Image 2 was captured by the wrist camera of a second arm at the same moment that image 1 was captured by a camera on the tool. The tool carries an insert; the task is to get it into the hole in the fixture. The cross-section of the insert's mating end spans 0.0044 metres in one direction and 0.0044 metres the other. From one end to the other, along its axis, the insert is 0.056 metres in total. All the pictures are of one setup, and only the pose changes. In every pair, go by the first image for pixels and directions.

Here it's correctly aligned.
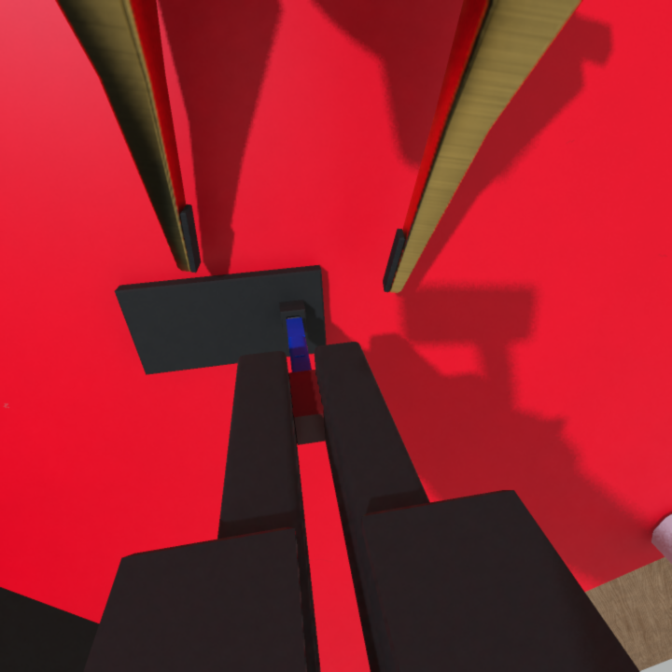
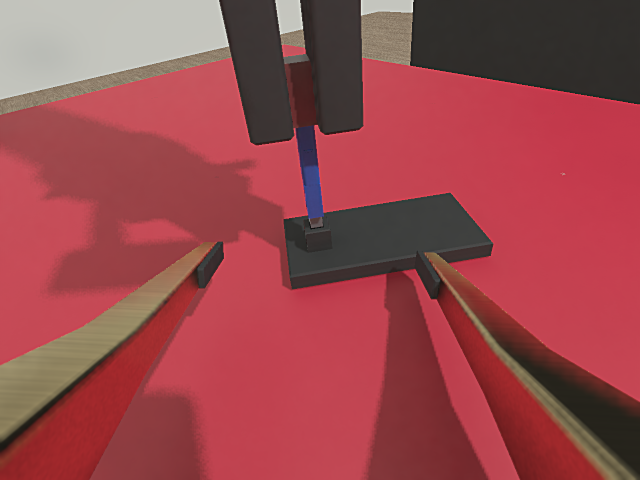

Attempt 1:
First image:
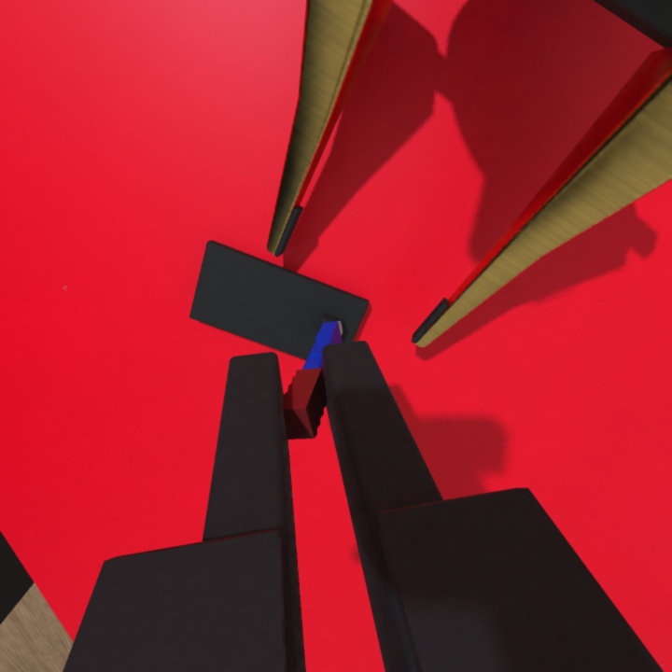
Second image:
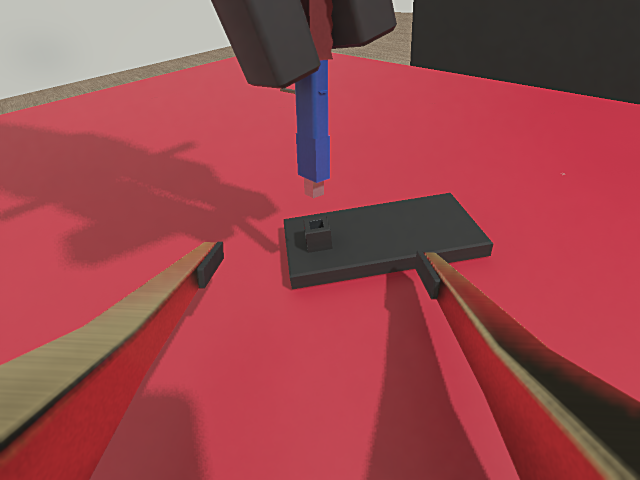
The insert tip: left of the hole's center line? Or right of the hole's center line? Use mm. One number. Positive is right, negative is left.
2.5
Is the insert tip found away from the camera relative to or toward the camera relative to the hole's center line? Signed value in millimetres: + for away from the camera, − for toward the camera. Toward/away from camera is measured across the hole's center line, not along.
-9.4
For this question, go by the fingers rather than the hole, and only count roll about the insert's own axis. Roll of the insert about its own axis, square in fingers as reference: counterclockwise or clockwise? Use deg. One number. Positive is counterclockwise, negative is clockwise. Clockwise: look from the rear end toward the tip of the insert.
8
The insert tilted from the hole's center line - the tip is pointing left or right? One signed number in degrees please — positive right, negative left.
7
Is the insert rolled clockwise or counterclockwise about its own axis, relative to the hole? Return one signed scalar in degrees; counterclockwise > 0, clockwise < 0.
32
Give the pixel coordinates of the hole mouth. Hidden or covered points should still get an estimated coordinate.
[328, 332]
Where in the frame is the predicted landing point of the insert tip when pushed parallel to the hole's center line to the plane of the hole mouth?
[337, 311]
